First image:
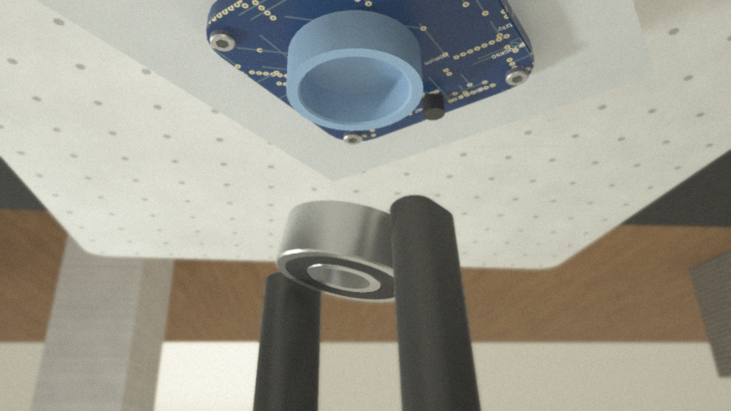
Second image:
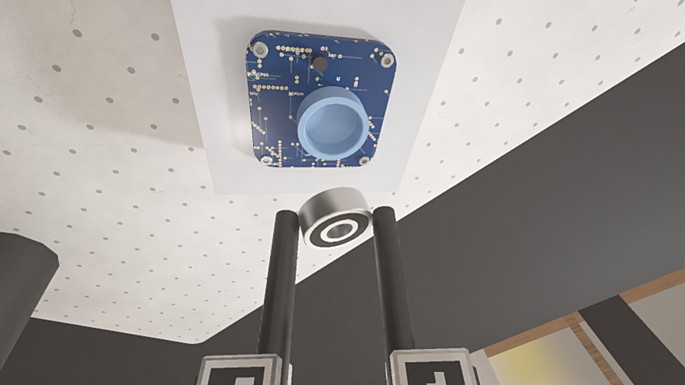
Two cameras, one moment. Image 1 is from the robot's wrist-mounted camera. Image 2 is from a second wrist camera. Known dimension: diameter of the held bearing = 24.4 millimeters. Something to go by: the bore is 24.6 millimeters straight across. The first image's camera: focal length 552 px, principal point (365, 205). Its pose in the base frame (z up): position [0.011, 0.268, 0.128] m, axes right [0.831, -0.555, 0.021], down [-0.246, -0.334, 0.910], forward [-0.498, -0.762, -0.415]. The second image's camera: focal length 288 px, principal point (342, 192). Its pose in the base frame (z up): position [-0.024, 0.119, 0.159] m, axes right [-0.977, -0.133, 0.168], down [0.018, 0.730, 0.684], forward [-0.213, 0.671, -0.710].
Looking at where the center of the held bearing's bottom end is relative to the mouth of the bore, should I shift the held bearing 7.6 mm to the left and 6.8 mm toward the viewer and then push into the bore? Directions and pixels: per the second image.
No. That move goes the wrong way. Swing the held bearing's back end 7° to the left and 10° toward the viewer, pivoting on its leading end. Shift the held bearing 7.6 mm to the right and 6.8 mm toward the viewer. Then slide it straight in.
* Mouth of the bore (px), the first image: (354, 94)
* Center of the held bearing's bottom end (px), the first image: (354, 232)
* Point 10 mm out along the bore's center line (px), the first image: (355, 132)
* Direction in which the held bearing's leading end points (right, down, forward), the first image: [0.19, -0.88, 0.43]
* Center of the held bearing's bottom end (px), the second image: (332, 209)
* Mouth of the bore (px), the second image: (334, 131)
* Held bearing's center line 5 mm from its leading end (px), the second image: (336, 221)
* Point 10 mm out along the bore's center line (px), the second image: (337, 144)
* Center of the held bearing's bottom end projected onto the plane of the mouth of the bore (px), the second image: (320, 148)
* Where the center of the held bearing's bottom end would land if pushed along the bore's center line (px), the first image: (351, 64)
